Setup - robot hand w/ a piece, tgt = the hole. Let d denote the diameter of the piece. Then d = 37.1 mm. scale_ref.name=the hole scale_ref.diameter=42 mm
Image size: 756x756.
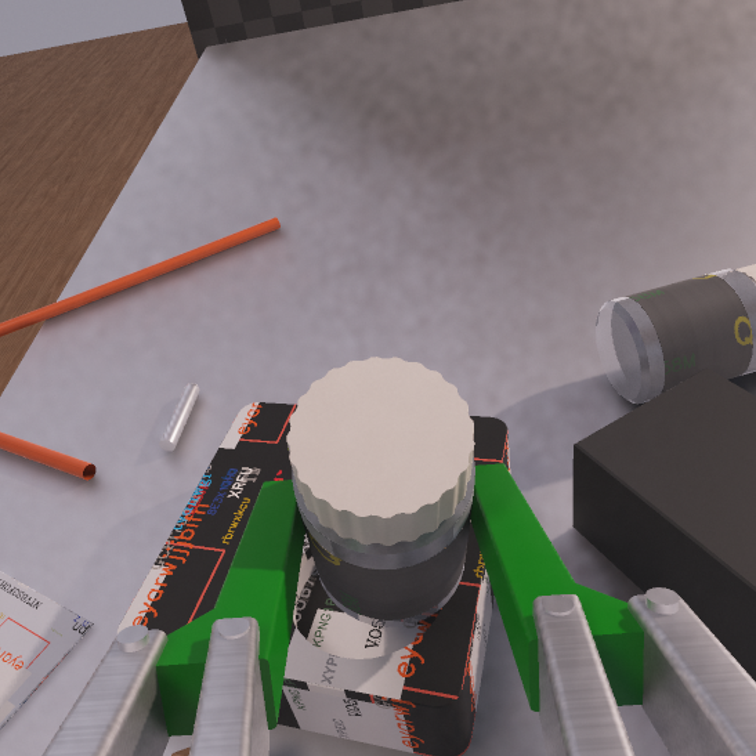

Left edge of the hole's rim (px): (288, 604)

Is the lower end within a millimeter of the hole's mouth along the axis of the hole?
No
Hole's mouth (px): (366, 584)
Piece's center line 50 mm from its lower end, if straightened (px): (355, 408)
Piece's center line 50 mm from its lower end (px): (381, 455)

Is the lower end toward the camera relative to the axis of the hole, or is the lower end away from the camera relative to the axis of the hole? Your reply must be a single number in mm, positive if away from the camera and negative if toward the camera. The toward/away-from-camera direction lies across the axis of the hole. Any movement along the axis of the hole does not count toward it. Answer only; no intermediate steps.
-1.5

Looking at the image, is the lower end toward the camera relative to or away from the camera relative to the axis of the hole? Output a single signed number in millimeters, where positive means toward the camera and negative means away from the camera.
+1.5

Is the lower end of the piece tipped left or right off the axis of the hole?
Left

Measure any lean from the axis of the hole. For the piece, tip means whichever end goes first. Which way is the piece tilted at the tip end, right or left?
Left
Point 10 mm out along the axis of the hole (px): (360, 560)
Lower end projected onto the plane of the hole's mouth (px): (396, 581)

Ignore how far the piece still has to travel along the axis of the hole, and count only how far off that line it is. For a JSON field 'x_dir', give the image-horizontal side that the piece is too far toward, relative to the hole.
right

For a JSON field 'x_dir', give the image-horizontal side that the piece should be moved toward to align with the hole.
left
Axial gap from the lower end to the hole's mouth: 11.1 mm
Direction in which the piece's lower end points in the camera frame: [0.07, 0.60, 0.80]
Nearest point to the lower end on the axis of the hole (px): (359, 557)

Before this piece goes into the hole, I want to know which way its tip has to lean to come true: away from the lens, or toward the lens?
Toward the lens
